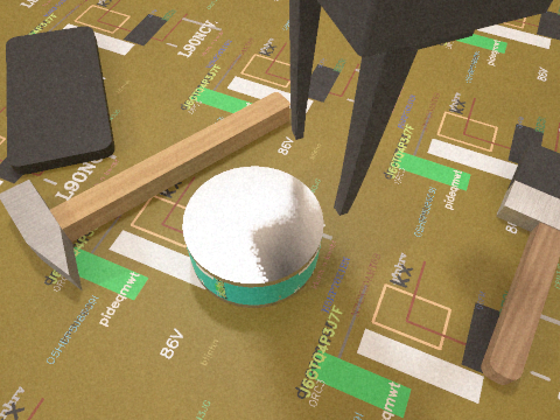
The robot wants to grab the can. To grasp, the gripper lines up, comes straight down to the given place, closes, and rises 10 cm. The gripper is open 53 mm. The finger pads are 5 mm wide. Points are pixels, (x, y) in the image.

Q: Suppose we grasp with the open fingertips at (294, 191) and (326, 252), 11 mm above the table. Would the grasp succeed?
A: No.
